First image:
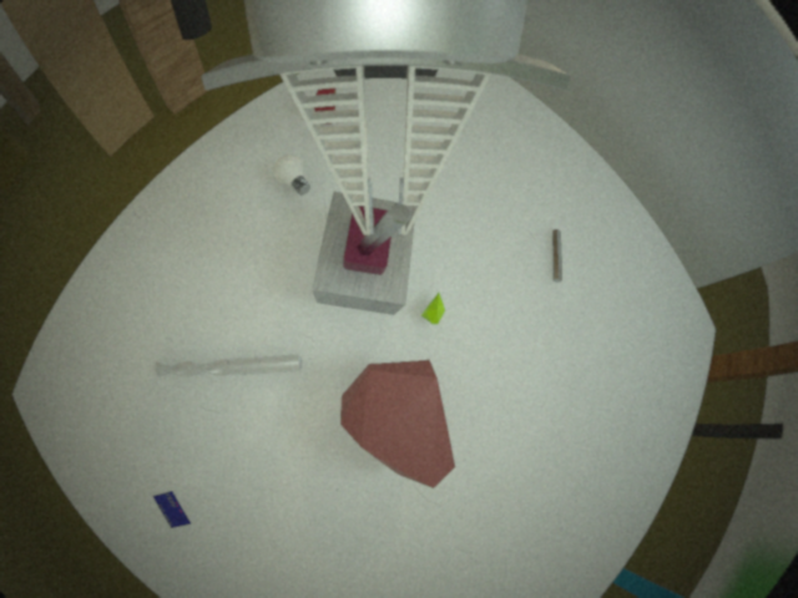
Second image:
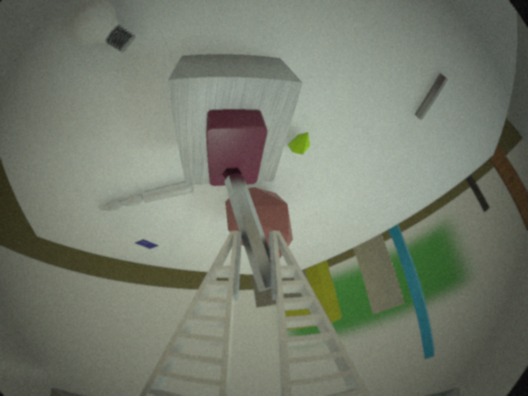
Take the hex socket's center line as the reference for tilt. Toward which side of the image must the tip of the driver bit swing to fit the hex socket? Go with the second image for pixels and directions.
Right
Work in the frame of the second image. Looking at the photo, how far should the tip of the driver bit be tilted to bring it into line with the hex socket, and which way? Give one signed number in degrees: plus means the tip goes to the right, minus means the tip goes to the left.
9°
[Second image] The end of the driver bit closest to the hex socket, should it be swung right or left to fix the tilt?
It should be swung right.
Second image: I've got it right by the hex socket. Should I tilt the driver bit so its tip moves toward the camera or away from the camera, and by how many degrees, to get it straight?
Tip away from the camera, 7°
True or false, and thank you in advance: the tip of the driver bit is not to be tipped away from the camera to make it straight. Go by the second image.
False
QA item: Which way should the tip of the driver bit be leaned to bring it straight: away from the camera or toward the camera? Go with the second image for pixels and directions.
The tip should be leaned 7° away from the camera.
